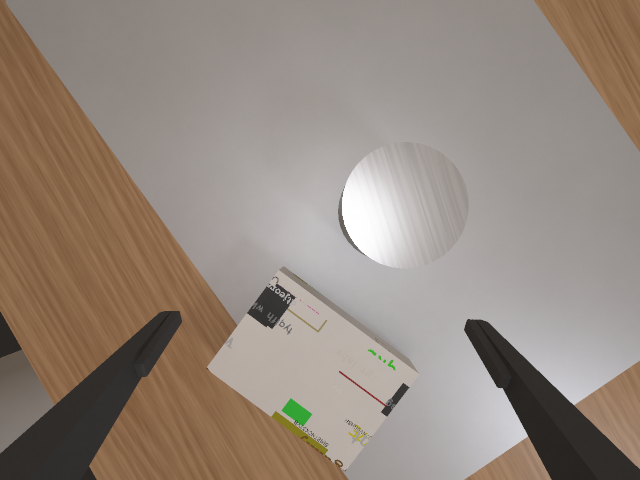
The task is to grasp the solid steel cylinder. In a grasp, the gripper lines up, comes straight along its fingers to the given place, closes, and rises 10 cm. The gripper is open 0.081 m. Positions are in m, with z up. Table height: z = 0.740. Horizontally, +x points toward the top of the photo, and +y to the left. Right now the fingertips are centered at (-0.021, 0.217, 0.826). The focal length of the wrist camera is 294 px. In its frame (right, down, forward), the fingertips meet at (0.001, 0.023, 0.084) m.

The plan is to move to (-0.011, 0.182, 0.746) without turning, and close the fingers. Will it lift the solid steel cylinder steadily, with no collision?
No

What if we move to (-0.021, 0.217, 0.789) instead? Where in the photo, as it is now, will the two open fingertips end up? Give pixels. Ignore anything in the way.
(224, 290) and (421, 296)

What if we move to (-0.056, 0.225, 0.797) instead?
(198, 384) and (407, 391)
